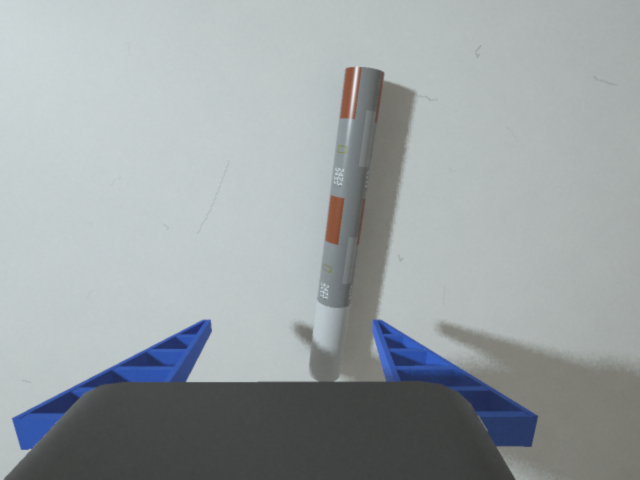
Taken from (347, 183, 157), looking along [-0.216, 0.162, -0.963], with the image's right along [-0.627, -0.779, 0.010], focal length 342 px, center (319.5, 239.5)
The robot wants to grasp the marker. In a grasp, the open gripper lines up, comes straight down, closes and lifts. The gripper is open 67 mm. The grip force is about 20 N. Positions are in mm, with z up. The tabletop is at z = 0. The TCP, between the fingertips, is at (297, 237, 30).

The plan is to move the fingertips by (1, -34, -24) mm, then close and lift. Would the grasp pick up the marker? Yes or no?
Yes

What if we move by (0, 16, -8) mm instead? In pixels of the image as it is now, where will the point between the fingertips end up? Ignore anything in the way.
(265, 336)

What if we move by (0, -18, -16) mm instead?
(325, 284)

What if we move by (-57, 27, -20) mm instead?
(325, 411)
